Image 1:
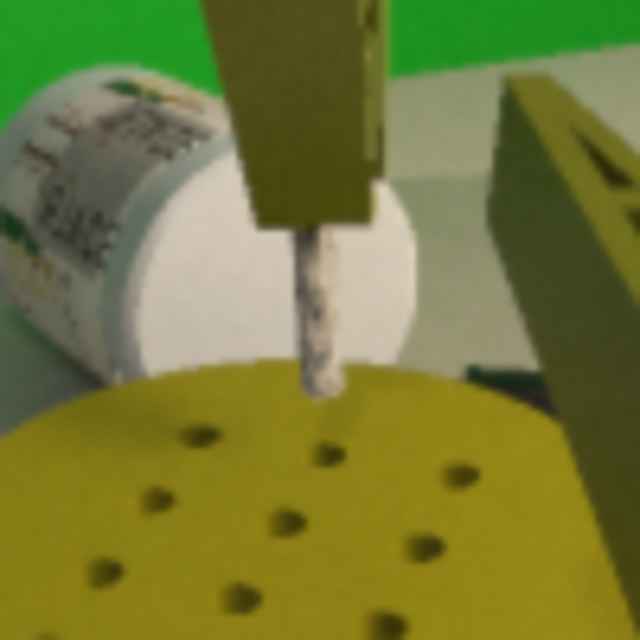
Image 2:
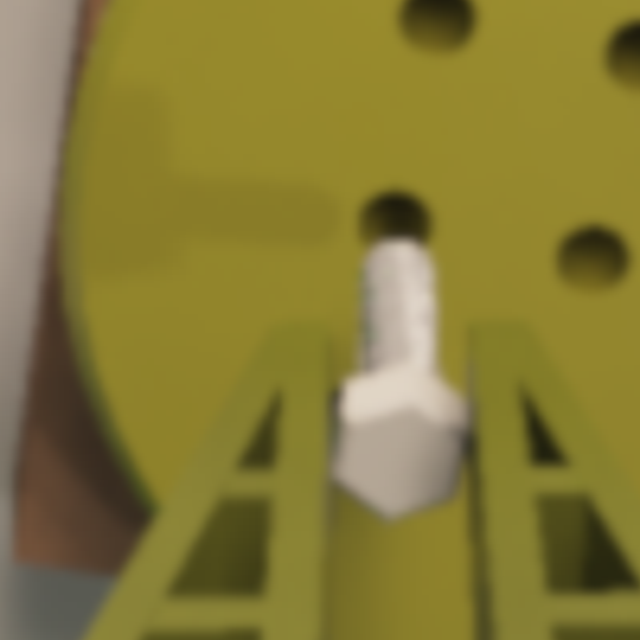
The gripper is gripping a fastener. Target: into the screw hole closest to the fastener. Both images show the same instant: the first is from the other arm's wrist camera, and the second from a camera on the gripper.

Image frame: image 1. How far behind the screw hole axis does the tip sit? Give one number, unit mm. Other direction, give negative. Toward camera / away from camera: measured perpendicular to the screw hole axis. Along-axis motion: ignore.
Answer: -0.2

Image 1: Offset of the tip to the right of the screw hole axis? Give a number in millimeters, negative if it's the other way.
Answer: +0.3
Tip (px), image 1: (321, 389)
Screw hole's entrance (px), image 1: (323, 455)
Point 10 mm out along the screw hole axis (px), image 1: (319, 395)
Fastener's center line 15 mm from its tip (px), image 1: (316, 296)
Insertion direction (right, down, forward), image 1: [0.10, 0.92, 0.37]
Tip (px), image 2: (397, 272)
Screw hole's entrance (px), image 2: (395, 225)
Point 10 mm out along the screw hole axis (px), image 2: (395, 270)
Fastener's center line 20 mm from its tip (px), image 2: (399, 375)
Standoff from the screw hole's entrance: 11.1 mm
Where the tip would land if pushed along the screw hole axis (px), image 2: (396, 221)
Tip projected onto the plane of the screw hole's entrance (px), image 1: (325, 456)

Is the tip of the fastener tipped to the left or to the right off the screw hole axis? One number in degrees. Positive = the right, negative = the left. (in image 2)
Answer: 0
